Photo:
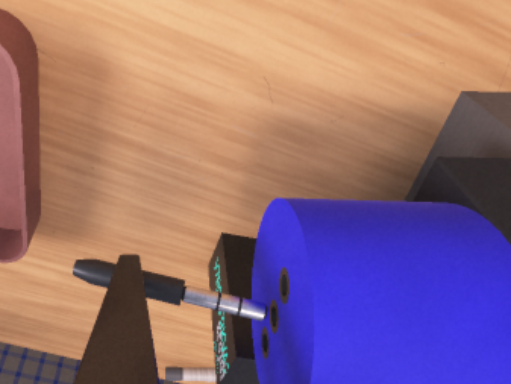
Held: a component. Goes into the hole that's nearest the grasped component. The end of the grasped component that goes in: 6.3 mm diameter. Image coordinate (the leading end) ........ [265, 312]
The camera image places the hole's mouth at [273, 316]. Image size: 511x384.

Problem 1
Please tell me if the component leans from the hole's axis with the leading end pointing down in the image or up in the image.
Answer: Down
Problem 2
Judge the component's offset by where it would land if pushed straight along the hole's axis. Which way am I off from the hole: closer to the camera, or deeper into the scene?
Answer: Deeper into the scene.
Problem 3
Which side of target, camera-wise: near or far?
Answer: Far.
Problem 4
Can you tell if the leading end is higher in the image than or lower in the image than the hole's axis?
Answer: Higher
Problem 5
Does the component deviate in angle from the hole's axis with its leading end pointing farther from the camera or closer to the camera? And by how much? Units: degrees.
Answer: 3° closer
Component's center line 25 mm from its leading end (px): [196, 296]
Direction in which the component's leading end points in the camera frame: [0.97, 0.21, -0.13]
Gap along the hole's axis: 2.0 mm
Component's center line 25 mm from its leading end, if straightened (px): [194, 310]
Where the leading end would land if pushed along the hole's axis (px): [271, 313]
